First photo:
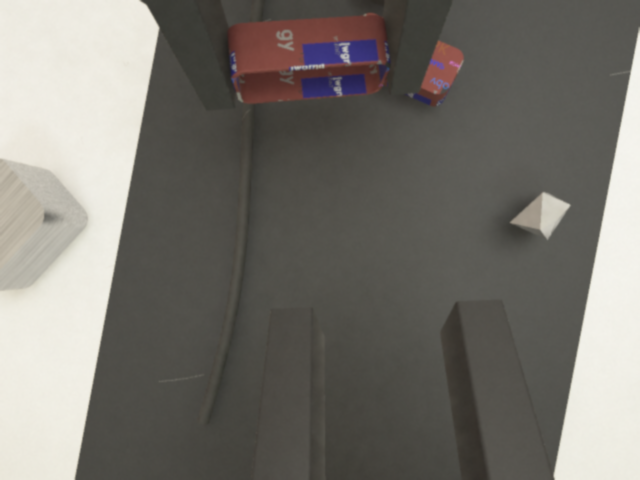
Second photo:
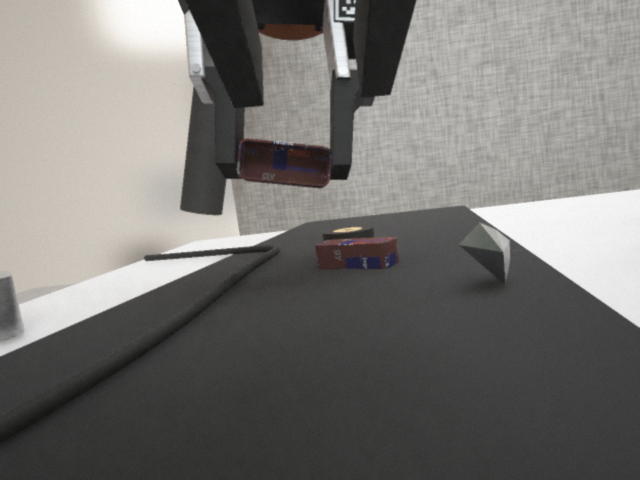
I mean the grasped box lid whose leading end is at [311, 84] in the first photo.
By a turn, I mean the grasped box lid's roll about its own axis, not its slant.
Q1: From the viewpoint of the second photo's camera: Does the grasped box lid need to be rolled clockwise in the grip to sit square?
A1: No
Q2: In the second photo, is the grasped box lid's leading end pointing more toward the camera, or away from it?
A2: Toward
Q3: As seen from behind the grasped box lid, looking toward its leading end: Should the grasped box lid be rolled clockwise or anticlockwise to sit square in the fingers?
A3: Clockwise
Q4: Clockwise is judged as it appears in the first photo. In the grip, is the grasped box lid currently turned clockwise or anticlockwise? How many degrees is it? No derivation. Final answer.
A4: Clockwise, 4.8 deg
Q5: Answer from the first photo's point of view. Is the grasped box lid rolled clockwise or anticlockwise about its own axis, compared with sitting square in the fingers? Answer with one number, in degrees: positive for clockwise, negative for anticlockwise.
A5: +4.8
